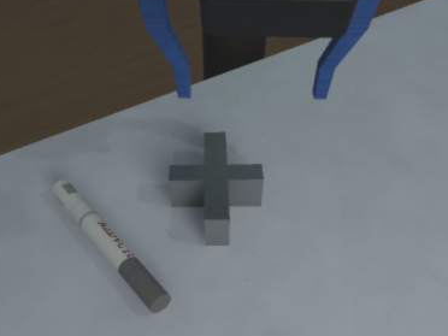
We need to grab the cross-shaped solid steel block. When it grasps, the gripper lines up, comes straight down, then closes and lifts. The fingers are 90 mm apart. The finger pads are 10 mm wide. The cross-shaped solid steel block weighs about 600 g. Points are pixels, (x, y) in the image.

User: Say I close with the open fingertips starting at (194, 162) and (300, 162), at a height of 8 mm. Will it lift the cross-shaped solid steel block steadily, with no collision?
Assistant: No.
